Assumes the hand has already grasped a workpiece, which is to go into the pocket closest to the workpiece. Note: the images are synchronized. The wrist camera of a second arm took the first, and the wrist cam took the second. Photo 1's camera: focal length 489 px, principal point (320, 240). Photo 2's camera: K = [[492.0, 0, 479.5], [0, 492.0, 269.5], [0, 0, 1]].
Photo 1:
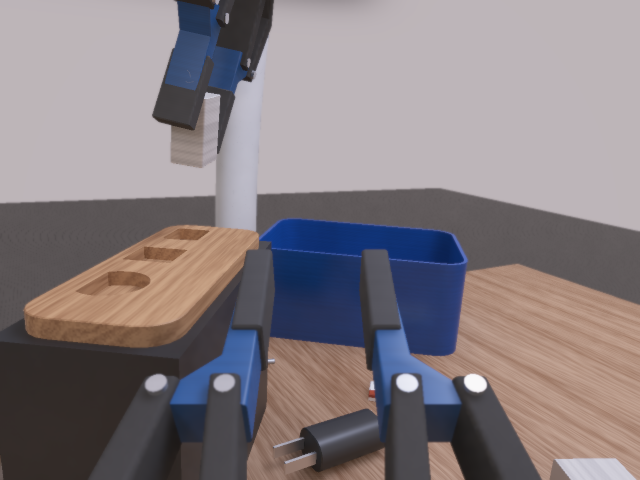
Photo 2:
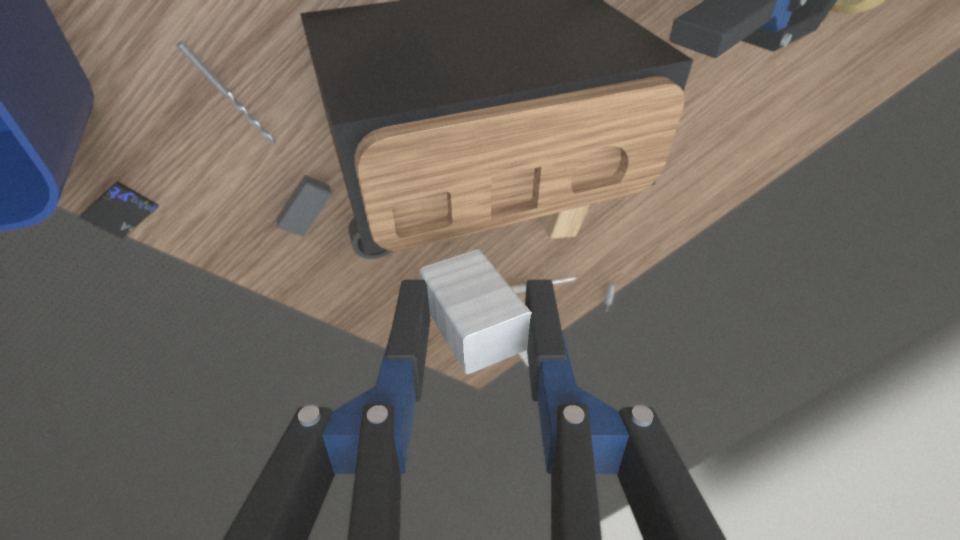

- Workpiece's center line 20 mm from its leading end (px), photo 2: (479, 316)
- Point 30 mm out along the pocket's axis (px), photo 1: (186, 176)
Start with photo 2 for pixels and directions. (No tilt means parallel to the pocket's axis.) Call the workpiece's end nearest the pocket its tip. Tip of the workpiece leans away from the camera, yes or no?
Yes
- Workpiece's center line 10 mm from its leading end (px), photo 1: (194, 140)
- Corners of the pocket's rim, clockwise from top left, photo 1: (161, 238), (179, 228), (210, 230), (196, 241)
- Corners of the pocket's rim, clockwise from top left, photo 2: (391, 203), (450, 190), (452, 225), (397, 238)
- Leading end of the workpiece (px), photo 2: (451, 277)
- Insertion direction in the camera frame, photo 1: [-0.05, 0.97, 0.25]
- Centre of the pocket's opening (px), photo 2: (423, 215)
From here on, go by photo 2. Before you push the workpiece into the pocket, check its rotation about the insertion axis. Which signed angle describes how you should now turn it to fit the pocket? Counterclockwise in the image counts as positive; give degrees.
+2.2°
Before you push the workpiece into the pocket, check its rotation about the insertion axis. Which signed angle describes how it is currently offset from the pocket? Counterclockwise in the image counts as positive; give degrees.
-2.2°
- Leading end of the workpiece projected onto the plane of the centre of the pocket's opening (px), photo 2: (421, 207)
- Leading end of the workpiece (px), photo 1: (194, 160)
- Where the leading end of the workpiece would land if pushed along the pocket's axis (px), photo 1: (194, 234)
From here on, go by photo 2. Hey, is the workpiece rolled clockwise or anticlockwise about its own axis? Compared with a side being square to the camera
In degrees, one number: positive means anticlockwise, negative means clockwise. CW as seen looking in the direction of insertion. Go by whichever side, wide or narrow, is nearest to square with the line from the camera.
-23.1
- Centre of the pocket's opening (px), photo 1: (187, 234)
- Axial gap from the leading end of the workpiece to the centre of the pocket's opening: 37.8 mm
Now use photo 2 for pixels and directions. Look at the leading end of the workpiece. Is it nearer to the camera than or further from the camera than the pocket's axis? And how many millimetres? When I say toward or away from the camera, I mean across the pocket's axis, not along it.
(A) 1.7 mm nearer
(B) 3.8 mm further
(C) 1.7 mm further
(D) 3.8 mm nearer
D
